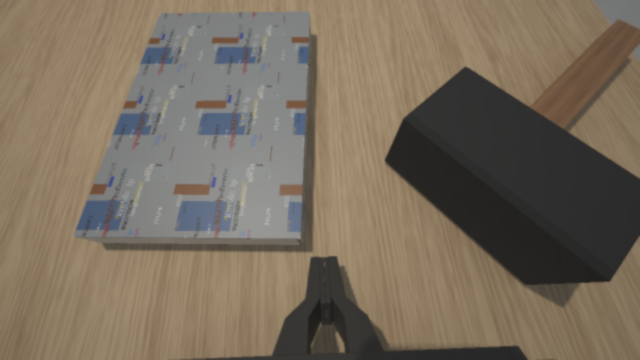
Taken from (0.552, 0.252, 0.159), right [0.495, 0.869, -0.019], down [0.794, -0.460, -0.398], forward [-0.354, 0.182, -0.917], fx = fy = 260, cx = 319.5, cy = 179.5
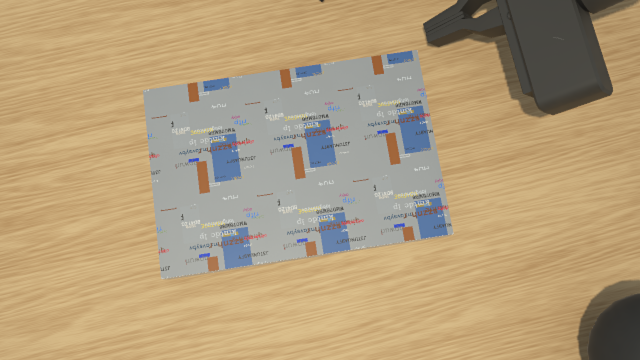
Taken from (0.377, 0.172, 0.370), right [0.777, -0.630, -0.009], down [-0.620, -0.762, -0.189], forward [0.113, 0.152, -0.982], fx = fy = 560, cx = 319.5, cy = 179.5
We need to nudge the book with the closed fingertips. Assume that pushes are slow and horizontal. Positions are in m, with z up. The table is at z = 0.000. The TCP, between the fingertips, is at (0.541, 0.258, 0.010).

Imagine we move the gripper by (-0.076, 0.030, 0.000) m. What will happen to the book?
It slides along with almost no turn.

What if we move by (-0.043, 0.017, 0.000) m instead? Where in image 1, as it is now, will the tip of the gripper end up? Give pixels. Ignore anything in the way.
(313, 189)

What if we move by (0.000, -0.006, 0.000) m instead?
(313, 273)
